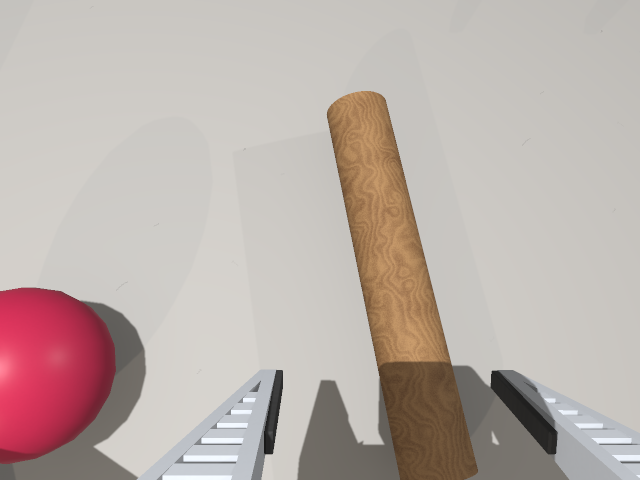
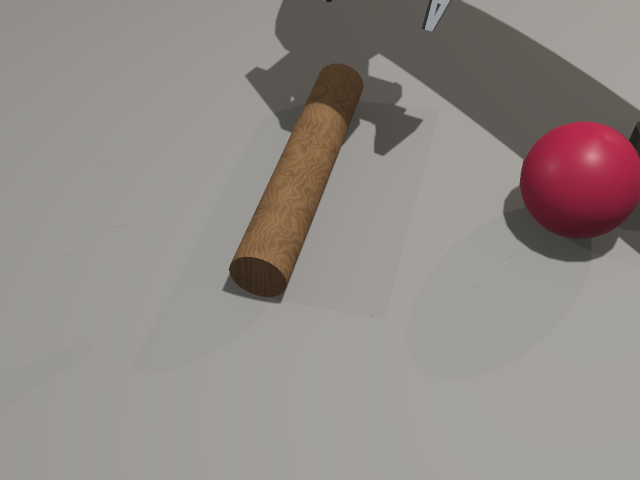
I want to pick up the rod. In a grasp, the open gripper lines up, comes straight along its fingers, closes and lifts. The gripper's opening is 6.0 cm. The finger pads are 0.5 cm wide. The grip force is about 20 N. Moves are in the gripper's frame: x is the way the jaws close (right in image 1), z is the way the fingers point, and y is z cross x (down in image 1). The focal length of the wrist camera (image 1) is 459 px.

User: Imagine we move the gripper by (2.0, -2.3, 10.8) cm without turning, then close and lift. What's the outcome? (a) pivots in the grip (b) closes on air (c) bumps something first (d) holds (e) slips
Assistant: d

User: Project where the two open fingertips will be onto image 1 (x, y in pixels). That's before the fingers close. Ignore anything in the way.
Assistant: (335, 247) and (451, 247)

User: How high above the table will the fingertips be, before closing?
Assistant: 1.7 cm

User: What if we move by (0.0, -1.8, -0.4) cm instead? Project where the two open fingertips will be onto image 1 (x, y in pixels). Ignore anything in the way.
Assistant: (282, 320) and (499, 321)

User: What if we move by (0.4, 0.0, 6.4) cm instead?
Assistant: (301, 315) and (441, 316)

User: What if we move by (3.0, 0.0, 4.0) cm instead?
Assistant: (371, 332) and (529, 333)

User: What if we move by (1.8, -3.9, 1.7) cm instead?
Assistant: (343, 238) and (532, 239)
